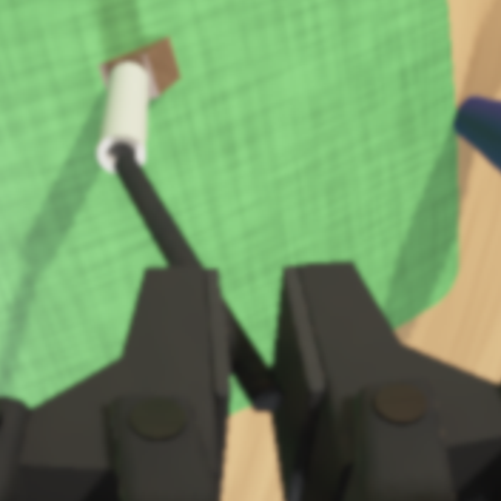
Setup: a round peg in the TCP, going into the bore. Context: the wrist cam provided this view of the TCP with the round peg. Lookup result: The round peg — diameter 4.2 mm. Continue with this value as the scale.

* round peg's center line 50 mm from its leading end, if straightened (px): (104, 405)
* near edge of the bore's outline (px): (122, 141)
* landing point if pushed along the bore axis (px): (125, 153)

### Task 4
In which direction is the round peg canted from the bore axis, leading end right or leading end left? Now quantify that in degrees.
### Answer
left, 20 degrees
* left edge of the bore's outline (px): (105, 153)
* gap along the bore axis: 2.8 mm
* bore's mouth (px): (121, 154)
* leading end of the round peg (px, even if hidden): (124, 162)
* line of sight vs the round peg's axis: 38 degrees
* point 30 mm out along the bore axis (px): (110, 272)
